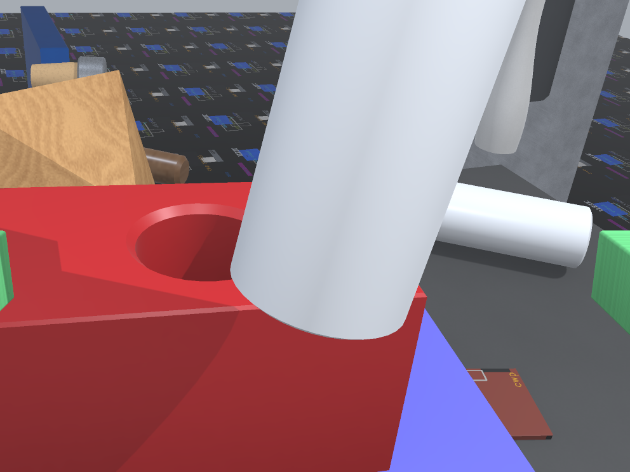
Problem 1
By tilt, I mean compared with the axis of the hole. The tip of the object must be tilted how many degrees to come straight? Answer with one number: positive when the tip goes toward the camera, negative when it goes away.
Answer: -6°
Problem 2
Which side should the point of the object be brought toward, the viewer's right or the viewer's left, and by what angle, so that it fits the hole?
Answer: The viewer's right, 10°
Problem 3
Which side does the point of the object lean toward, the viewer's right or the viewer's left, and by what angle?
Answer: The viewer's left, 10°
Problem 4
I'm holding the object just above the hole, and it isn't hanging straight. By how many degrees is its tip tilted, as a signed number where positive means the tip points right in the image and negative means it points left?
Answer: -10°
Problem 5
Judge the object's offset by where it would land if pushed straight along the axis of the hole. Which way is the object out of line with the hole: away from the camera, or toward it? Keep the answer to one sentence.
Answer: It is out of line toward the camera.
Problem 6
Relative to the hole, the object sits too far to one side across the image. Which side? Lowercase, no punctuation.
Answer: right
